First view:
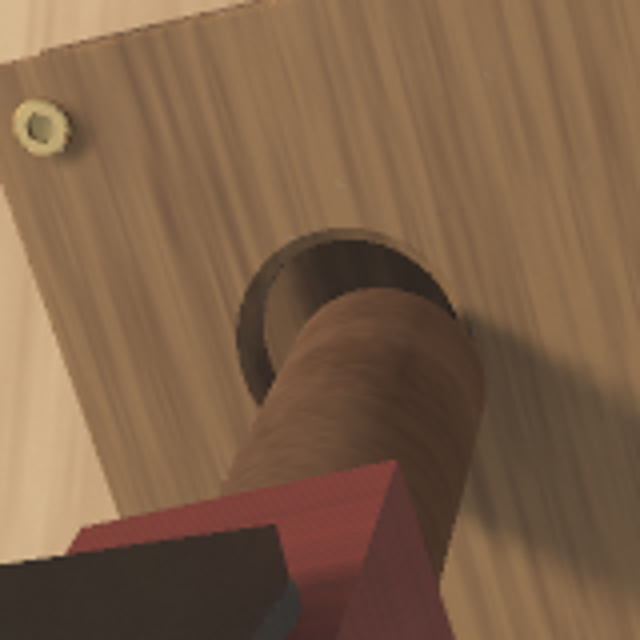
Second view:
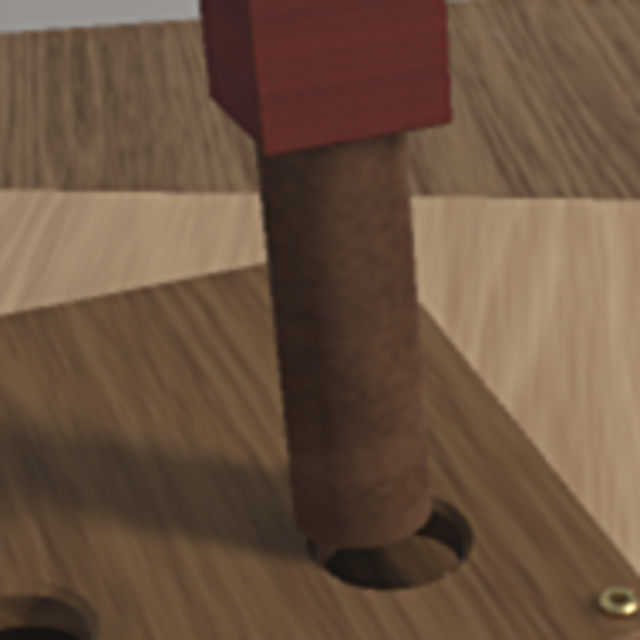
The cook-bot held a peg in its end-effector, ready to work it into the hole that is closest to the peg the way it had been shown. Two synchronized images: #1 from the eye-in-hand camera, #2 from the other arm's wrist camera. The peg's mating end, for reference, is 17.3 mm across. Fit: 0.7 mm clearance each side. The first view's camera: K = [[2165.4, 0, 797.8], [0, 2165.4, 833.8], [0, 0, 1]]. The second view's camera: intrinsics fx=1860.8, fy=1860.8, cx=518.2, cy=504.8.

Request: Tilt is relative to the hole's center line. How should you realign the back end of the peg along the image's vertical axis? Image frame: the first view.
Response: Tilt it up
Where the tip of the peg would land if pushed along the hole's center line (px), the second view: [363, 529]
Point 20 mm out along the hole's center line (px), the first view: [314, 401]
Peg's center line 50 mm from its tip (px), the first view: [297, 623]
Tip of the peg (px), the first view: [387, 384]
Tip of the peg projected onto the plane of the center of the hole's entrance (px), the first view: [392, 377]
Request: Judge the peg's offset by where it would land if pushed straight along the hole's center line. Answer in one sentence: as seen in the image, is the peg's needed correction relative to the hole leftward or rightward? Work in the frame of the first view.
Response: Its needed correction is leftward.
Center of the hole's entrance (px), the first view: [355, 348]
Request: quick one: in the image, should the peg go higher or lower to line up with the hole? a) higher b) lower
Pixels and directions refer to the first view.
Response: a
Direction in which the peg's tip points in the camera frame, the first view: [-0.04, -0.51, 0.86]
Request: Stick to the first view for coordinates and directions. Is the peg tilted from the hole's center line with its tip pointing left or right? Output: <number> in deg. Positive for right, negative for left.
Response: -1
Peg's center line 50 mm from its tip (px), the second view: [330, 130]
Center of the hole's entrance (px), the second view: [390, 538]
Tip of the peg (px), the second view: [362, 511]
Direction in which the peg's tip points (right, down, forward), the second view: [0.03, 0.86, 0.51]
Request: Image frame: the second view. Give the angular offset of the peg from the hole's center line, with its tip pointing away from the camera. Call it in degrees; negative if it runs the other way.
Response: -6
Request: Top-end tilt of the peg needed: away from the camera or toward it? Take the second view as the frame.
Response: The top end needs tilting 6° toward the camera.
